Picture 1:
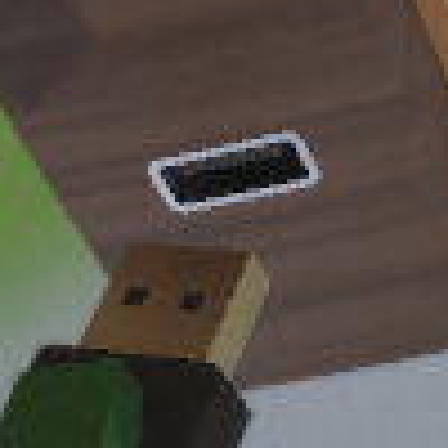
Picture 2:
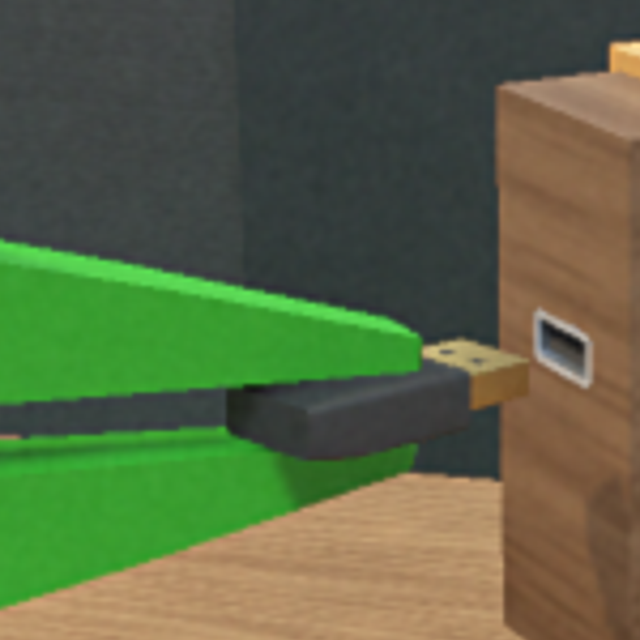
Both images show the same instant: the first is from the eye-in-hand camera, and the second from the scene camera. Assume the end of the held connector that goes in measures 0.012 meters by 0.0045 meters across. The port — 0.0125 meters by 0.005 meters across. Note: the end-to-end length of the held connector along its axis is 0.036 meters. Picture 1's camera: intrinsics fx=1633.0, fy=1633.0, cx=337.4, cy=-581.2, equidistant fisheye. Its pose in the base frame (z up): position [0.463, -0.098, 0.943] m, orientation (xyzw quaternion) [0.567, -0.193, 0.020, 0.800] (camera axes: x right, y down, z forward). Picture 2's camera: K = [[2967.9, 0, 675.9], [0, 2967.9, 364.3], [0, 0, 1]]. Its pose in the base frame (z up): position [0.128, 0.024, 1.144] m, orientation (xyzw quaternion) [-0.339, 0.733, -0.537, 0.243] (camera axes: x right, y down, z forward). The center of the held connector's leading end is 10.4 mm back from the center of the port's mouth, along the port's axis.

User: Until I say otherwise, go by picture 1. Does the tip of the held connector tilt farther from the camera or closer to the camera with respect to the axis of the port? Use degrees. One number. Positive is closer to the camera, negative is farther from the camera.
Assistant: 11
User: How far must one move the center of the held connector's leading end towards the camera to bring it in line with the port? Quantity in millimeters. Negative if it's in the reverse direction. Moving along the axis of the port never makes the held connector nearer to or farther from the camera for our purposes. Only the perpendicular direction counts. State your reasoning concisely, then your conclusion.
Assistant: Picture 1: tip at (199, 261), port at (233, 173)
Picture 2: tip at (495, 367), port at (562, 348)
Let g be the gap along the axis, d the offset away from picture 1's camera, and s the offset to the right in picture 1
s ≈ -2.0 mm
In picture 1 it looks 7.9 mm out along the axis: 0.7 g + 0.71 d + 0.01 s = 7.9
In picture 2 it looks 8.4 mm out along the axis: 0.89 g - 0.32 d + 0.32 s = 8.4
Solving: g = 10.5 mm, d = 0.8 mm
=> 0.8
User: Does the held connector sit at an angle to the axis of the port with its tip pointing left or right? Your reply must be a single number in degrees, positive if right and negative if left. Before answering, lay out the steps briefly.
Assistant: Tip at (199, 261)
10 mm back along its center line: (155, 357)
If it were straight, that would be at (188, 351)
The difference has a component of 33.1 px left
At about 12.87 px/mm, that's 33.1 / 12.87 = 2.6 mm
Its rear end leans asin(2.6 / 10) = 15° that way, so its tip points right
=> 15
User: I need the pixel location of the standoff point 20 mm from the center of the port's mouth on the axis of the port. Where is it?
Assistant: (216, 344)
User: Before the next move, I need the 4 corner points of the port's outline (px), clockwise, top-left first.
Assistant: (156, 167), (291, 138), (311, 177), (178, 205)
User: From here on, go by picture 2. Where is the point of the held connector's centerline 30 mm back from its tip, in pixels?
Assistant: (309, 412)
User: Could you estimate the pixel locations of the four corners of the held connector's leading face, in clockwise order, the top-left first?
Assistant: (460, 338), (531, 359), (530, 395), (459, 374)
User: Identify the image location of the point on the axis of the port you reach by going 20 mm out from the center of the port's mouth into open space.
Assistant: (415, 372)
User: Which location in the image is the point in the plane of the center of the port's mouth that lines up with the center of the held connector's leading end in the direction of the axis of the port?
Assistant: (571, 354)
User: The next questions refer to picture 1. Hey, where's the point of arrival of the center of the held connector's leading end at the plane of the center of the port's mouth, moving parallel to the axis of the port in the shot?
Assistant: (209, 176)
